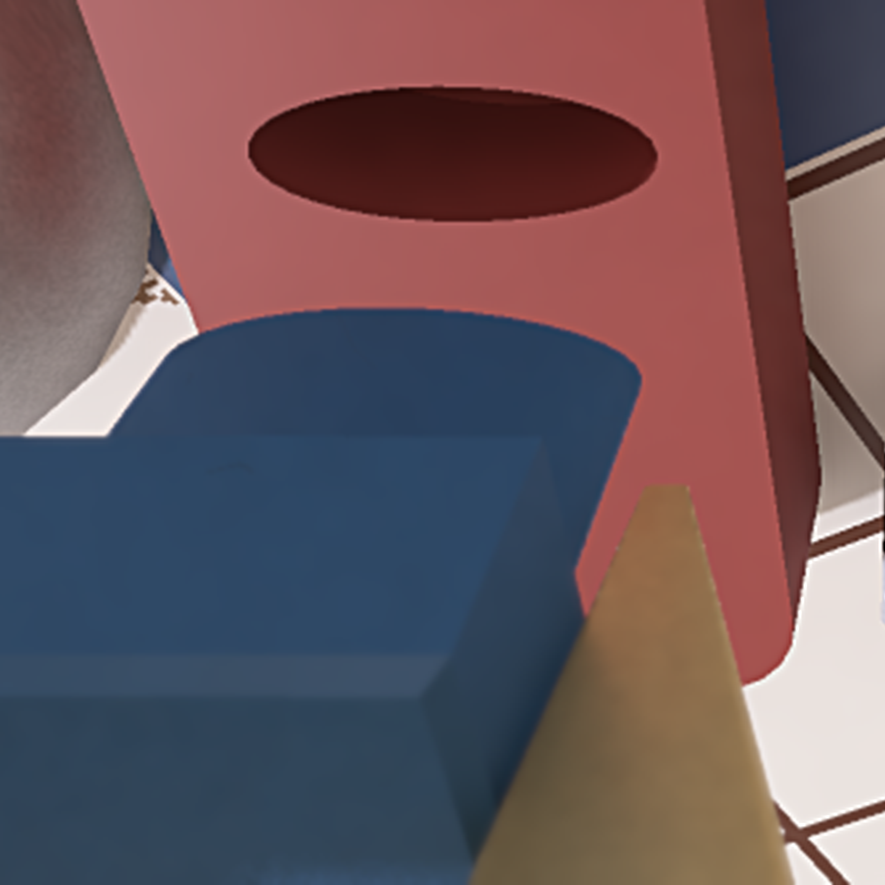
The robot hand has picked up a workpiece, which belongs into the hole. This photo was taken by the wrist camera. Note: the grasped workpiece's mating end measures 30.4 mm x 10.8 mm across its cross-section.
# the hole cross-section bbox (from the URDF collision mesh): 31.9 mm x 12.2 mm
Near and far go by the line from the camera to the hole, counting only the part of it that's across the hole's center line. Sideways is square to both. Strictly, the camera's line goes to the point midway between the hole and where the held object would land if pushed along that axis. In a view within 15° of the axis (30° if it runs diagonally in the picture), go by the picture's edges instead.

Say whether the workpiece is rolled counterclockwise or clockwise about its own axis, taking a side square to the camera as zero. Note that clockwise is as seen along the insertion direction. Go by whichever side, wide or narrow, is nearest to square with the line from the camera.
counterclockwise
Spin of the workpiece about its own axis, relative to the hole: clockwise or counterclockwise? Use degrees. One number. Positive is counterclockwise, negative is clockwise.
0
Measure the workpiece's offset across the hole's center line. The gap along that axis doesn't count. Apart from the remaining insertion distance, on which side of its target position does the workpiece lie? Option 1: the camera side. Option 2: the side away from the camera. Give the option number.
1
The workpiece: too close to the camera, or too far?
Too close
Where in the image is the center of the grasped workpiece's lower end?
(401, 377)
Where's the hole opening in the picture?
(453, 155)
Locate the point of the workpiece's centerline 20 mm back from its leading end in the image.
(274, 608)
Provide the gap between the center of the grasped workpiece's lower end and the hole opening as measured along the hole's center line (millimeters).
30
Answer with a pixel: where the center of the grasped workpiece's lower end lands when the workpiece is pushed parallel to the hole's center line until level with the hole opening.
(528, 137)
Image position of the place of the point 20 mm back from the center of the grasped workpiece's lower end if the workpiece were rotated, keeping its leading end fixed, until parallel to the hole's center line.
(278, 608)
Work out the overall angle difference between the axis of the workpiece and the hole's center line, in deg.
1
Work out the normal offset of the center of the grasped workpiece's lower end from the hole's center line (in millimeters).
6
